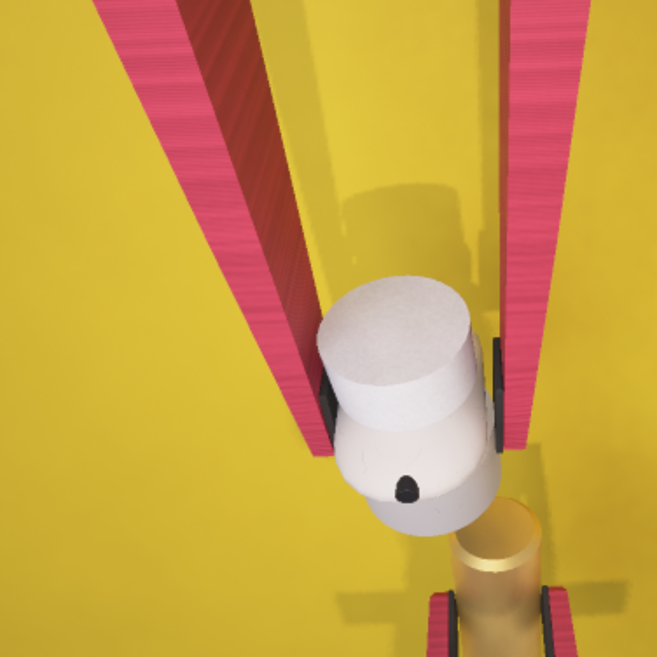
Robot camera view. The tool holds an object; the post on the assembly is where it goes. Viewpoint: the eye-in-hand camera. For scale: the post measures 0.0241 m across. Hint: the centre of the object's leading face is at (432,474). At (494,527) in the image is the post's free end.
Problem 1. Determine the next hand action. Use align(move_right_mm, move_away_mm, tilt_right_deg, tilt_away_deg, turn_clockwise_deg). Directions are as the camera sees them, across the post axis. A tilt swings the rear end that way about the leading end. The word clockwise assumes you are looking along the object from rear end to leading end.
align(14.3, -8.1, 3, 9, 0)
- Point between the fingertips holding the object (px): (420,429)
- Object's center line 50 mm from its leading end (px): (395,335)
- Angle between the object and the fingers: 4°
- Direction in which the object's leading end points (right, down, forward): [0.10, 0.64, 0.77]
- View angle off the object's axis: 34°
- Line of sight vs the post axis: 38°
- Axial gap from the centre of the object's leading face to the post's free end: 13.3 mm
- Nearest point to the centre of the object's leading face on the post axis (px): (492,492)
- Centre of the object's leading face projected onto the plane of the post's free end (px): (437,508)
